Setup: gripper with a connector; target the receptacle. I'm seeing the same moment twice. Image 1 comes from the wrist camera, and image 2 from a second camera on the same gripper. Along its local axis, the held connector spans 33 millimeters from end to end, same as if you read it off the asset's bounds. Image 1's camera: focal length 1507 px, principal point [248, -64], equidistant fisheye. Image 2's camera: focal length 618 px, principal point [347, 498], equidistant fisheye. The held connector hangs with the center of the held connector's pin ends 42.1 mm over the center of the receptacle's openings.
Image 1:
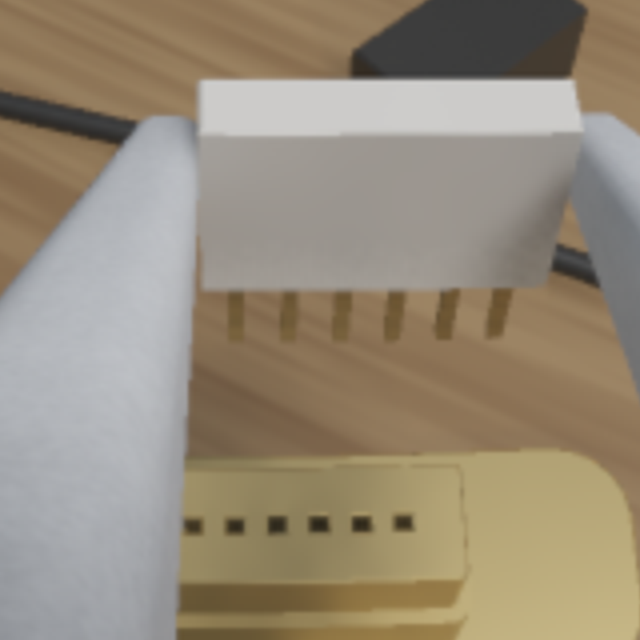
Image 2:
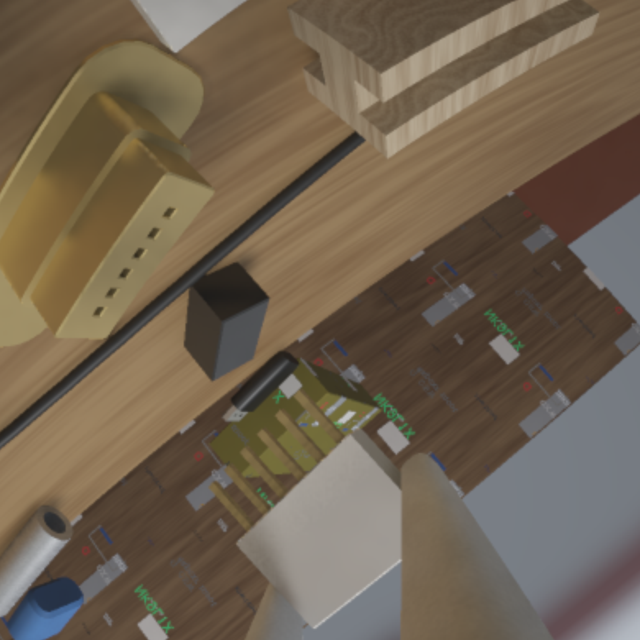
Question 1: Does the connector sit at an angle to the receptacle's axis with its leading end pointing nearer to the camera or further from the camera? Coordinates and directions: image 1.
nearer
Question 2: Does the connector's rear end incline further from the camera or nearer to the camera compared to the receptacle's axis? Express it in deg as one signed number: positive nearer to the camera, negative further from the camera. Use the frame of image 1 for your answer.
-7
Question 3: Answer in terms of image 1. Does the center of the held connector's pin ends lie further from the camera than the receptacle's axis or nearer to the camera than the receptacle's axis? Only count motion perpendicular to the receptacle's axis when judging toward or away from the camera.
further
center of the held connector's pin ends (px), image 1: [365, 335]
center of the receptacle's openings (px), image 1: [298, 523]
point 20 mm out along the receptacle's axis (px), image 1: [303, 462]
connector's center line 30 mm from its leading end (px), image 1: [387, 132]
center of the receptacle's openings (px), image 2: [132, 263]
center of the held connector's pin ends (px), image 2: [252, 440]
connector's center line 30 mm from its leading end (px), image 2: [363, 563]
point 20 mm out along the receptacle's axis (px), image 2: [187, 332]
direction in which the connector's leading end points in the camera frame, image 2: [-0.67, -0.74, 0.00]
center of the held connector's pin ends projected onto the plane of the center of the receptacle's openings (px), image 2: [132, 286]
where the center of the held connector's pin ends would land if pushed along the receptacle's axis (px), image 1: [342, 490]
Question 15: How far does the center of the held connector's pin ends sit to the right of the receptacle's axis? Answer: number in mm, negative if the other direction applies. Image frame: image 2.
-3
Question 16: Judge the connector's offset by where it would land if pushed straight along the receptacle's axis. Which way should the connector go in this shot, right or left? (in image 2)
It should go right.
